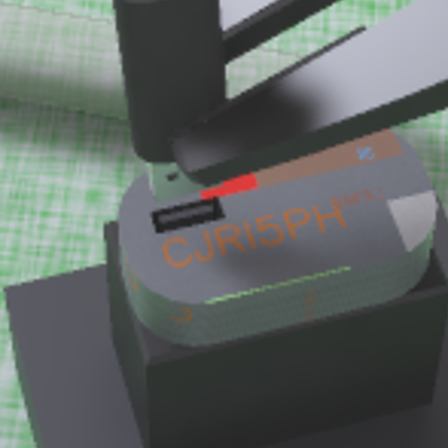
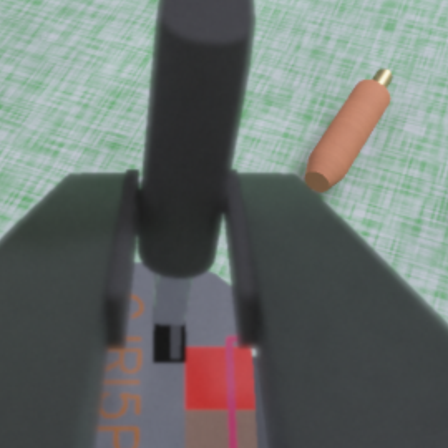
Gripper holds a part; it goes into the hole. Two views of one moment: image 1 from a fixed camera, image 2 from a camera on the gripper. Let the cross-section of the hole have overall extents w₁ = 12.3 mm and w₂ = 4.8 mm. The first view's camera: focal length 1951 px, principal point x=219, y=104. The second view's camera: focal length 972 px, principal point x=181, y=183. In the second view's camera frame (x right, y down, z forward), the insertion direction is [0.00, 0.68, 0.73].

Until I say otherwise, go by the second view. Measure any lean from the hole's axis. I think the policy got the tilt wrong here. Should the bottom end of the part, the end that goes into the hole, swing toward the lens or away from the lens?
away

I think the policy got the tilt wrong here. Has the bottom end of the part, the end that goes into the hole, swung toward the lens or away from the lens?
toward

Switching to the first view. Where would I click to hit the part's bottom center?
x=186, y=185

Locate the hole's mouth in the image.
x=187, y=215

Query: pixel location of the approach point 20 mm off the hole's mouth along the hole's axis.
x=186, y=145

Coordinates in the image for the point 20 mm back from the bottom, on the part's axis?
x=177, y=105

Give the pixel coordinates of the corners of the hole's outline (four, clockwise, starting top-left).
x=149, y=211, x=218, y=196, x=225, y=218, x=156, y=234

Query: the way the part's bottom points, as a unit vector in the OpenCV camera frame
[0.06, 0.68, 0.73]

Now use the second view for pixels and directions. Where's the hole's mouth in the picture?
x=169, y=327

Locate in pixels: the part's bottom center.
x=168, y=290

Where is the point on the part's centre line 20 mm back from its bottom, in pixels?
x=182, y=190

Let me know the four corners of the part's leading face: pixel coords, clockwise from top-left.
x=153, y=257, x=184, y=259, x=184, y=326, x=151, y=324

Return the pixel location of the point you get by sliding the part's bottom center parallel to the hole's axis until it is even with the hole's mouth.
x=169, y=327

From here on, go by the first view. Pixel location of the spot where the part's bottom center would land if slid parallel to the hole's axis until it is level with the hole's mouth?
x=187, y=215
